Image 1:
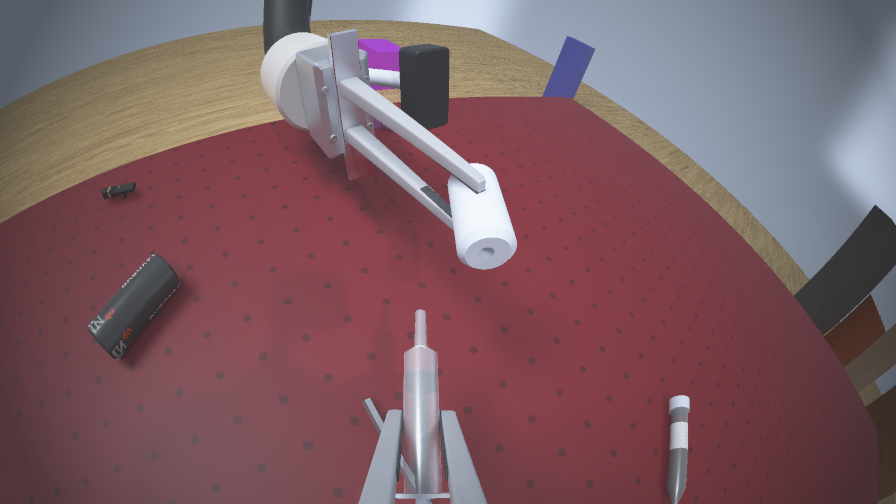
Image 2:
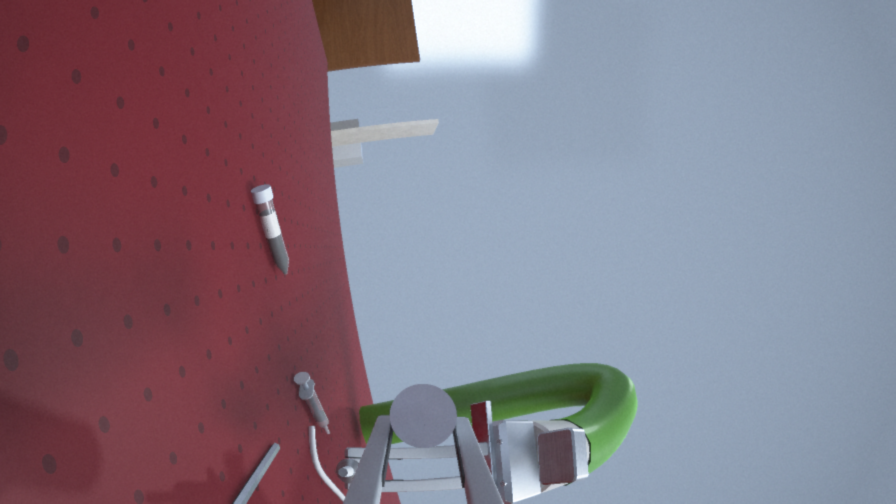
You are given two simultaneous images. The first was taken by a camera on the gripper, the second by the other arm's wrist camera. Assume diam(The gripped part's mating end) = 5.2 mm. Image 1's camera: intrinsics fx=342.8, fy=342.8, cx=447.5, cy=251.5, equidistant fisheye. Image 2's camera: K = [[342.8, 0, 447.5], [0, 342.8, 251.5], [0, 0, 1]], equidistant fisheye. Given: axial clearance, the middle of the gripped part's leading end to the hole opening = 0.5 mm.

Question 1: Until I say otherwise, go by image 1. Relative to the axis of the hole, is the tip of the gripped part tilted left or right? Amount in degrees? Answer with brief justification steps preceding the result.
Tip at (420, 312)
50 mm back along its center line: (421, 433)
If it were straight, that would be at (427, 431)
The difference has a component of 6.8 px left
At about 2.84 px/mm, that's 6.8 / 2.84 = 2.4 mm
Its rear end leans asin(2.4 / 50) = 3° that way, so its tip points right
Final answer: right, 3°
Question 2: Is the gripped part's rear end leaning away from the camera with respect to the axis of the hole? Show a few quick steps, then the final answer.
If it were straight, the gripped part would be seen about 58° from end-on
It's seen about 61° from end-on
Its rear end leans 61 - 58 = 3° away from the camera, so its tip points toward the camera
Final answer: yes
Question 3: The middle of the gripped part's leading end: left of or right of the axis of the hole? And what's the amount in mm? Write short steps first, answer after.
Tip at (420, 312), hole at (486, 252)
Gap along the axis ≈ 0.5 mm
Pushed straight in, it lands at (420, 311)
Its miss has a component of 72.0 px left
Scale that way ≈ 2.65 px/mm
Offset = 72.0 / 2.65 = 27.2 mm
Final answer: left, 27.2 mm
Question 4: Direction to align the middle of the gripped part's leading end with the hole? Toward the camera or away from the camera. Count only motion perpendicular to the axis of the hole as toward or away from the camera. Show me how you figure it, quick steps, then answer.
Tip at (420, 312), hole at (486, 252)
Gap along the axis ≈ 0.5 mm
Pushed straight in, it lands at (420, 311)
Its miss has a component of 50.2 px away from the camera
Scale that way ≈ 1.57 px/mm
Offset = 50.2 / 1.57 = 32.0 mm
Final answer: toward
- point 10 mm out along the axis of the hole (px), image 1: (491, 275)
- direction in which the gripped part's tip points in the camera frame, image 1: [-0.04, -0.78, 0.63]
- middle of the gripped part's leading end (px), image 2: (343, 472)
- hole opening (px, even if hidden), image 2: (424, 424)
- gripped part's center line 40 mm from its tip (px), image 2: (354, 469)
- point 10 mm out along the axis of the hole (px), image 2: (424, 425)
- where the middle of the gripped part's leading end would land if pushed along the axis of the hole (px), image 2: (342, 472)
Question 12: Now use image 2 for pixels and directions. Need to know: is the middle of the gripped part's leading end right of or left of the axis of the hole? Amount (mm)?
left, 34.3 mm
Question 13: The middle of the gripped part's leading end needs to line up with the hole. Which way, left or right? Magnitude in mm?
right, 34.3 mm
